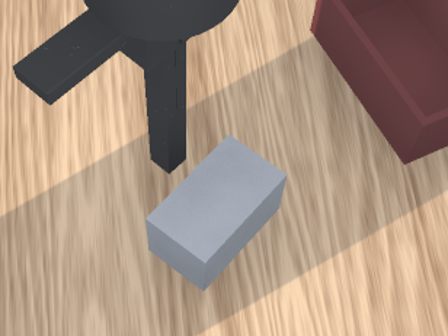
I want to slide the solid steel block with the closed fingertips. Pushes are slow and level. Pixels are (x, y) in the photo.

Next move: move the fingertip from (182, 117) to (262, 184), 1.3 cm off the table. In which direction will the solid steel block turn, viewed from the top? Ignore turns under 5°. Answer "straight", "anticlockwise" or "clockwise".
clockwise
